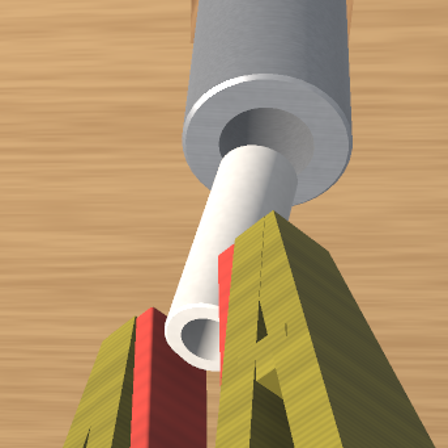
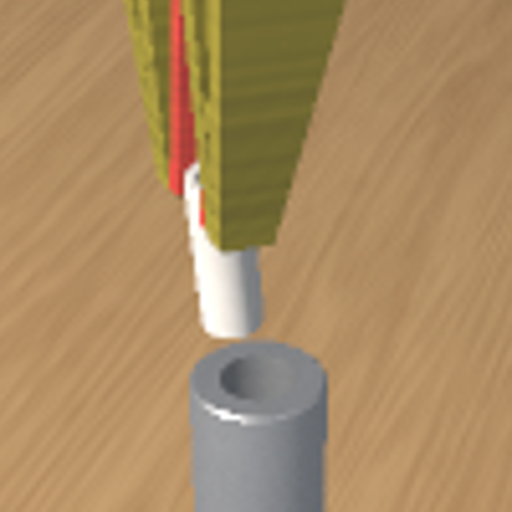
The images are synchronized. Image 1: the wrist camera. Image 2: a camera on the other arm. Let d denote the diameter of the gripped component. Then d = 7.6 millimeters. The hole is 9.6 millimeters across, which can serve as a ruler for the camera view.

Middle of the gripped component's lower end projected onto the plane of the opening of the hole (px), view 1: x=260, y=122
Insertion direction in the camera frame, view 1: [0.11, -0.58, 0.81]
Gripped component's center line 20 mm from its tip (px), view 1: x=212, y=326
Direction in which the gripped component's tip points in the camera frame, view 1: [0.26, -0.56, 0.79]
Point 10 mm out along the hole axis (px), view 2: x=257, y=310
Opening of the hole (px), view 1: x=266, y=146
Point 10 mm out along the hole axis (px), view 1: x=263, y=211
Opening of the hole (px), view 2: x=258, y=377
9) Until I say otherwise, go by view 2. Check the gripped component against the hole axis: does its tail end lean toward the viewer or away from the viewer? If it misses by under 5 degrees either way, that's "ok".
Toward
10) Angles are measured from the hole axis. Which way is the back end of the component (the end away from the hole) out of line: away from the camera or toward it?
Toward it
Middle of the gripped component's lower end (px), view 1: x=257, y=177
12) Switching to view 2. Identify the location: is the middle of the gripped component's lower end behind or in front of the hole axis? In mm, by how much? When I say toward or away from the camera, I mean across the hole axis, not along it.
Behind, 0.6 mm
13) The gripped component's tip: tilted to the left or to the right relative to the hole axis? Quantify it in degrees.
Right, 4 degrees
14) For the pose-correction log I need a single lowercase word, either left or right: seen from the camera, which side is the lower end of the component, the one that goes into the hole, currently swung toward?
right
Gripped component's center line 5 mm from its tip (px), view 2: x=229, y=286
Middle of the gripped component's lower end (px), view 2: x=233, y=317
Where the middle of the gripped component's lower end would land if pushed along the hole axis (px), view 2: x=234, y=375
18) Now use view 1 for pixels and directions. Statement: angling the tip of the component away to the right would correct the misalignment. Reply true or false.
false
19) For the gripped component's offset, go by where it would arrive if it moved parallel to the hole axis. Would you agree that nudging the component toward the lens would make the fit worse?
Yes
